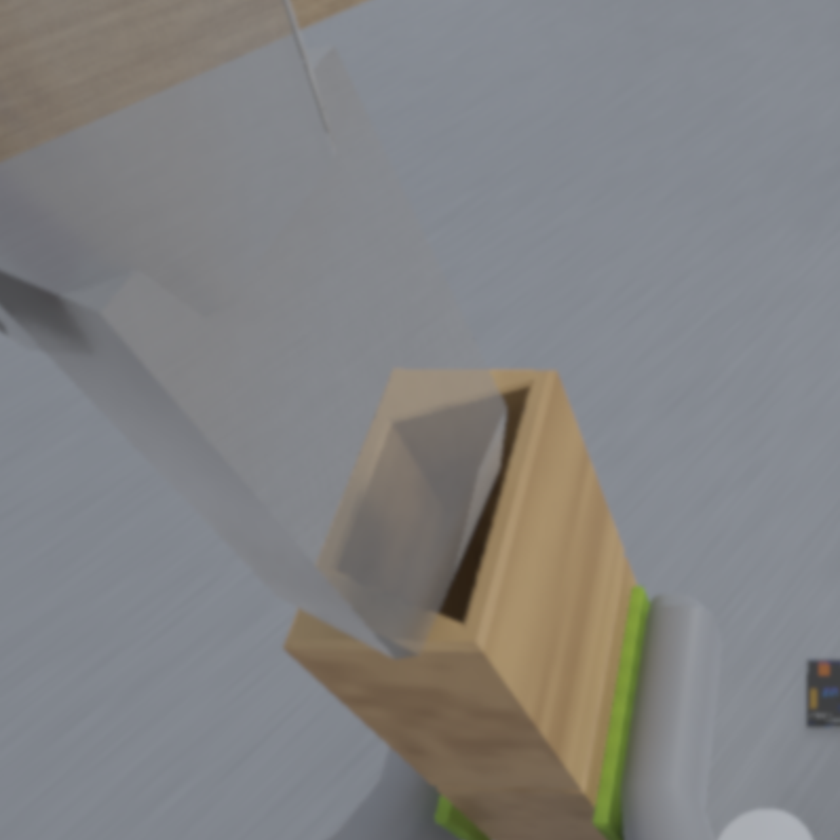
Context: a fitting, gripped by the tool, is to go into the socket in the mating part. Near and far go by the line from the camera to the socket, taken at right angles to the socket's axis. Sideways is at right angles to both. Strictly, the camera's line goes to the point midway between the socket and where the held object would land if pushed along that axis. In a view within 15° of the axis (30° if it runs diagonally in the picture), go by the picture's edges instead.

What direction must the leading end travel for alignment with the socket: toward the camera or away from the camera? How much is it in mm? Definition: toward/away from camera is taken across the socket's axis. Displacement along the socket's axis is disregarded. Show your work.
Leading end at [412, 552], socket at [430, 491]
Gap along the axis ≈ 0.5 mm
Pushed straight in, it lands at [416, 557]
Its miss has a component of 49.5 px toward the camera
Scale that way ≈ 12.73 px/mm
Offset = 49.5 / 12.73 = 3.9 mm
=> away, 3.9 mm

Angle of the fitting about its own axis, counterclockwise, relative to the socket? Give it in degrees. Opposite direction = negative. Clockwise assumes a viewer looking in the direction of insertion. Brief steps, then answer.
Across its leading end, its midline runs from [368, 648] to [451, 468]
Matched to the socket, that would run from [376, 648] to [443, 468]
So it's rolled about 4° clockwise
=> -4

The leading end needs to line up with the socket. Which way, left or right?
right
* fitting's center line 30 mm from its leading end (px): [59, 48]
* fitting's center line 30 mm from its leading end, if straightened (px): [73, 76]
